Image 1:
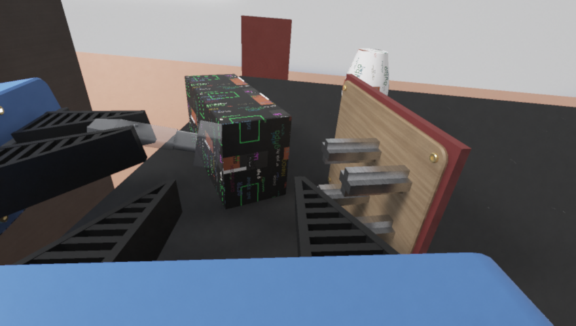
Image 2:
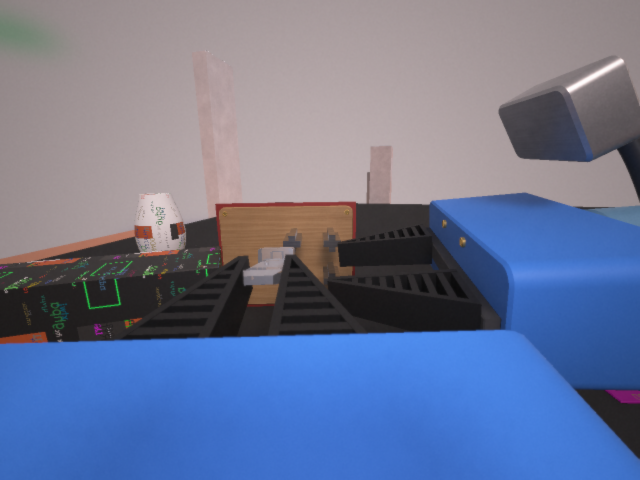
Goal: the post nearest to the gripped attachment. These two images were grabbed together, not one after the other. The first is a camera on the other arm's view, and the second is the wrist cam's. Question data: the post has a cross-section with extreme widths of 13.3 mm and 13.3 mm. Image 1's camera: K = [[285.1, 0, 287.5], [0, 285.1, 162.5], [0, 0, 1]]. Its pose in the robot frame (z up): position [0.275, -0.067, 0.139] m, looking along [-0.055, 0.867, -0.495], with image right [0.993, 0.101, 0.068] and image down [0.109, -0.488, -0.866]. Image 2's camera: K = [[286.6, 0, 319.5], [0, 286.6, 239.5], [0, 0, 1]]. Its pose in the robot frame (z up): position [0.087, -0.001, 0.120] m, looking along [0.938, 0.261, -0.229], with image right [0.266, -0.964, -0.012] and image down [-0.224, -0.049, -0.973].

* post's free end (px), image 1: (325, 151)
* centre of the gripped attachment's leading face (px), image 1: (219, 146)
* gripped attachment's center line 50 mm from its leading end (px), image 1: (111, 129)
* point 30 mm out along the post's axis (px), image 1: (271, 152)
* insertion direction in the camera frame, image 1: [0.98, -0.03, 0.19]
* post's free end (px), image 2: (291, 244)
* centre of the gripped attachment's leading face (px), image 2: (278, 263)
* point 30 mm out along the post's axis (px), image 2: (288, 255)
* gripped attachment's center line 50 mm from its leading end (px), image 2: (262, 276)
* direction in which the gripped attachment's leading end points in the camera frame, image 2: [-0.02, -0.02, 1.00]
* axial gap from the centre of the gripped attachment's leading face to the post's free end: 57.5 mm
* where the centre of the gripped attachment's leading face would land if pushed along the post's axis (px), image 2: (287, 240)
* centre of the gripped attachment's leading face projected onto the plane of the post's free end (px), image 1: (324, 144)
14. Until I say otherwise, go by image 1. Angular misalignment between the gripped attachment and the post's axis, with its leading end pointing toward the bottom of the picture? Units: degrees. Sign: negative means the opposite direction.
10
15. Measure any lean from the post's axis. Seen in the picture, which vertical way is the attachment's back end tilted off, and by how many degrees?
Up, 10°
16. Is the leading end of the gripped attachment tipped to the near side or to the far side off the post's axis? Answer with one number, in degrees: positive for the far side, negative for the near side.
6
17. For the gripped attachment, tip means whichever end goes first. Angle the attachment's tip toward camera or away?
toward
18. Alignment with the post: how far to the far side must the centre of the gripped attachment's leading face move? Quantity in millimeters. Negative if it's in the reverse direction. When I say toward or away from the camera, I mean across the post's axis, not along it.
-1.1
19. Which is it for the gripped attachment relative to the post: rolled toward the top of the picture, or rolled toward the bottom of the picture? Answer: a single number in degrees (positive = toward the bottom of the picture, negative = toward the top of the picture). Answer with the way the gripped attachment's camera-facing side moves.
-1
